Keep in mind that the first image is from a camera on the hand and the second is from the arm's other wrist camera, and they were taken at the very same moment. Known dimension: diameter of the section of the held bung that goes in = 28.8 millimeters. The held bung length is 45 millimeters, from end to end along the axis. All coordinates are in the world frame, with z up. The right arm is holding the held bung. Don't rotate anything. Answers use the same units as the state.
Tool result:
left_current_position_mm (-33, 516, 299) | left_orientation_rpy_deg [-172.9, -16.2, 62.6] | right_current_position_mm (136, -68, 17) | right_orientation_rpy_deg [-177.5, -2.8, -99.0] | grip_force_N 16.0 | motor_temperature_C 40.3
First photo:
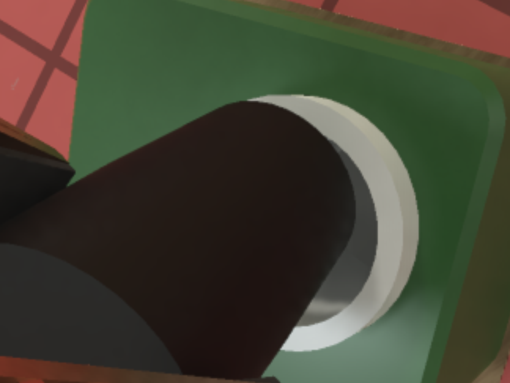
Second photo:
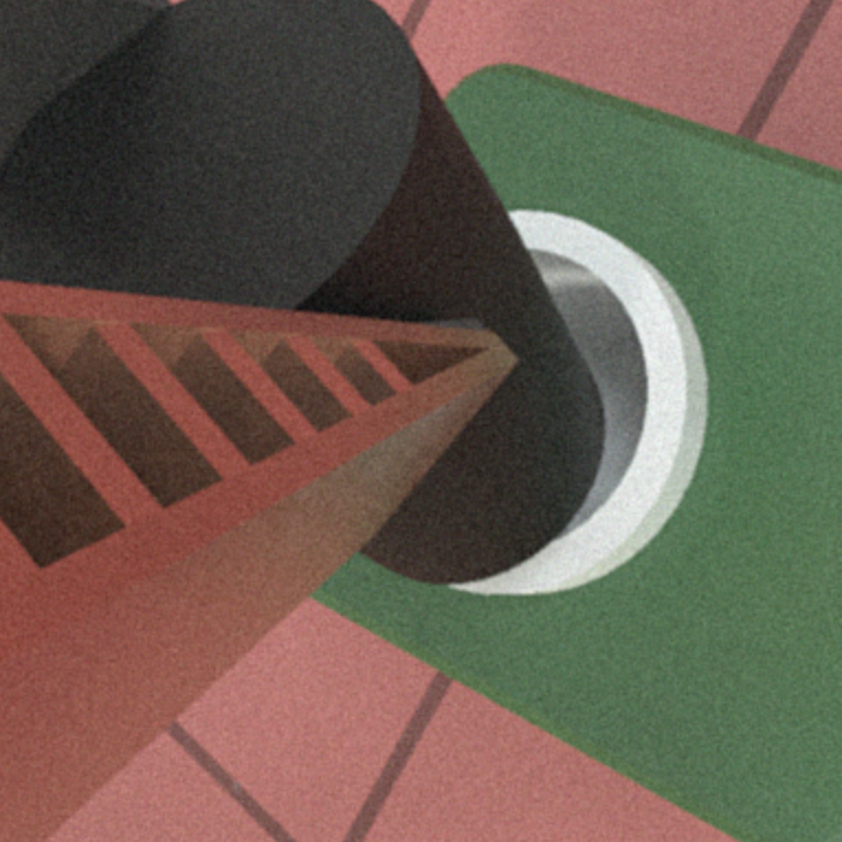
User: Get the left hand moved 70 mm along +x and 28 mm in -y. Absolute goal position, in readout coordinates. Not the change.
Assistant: (37, 488, 299)
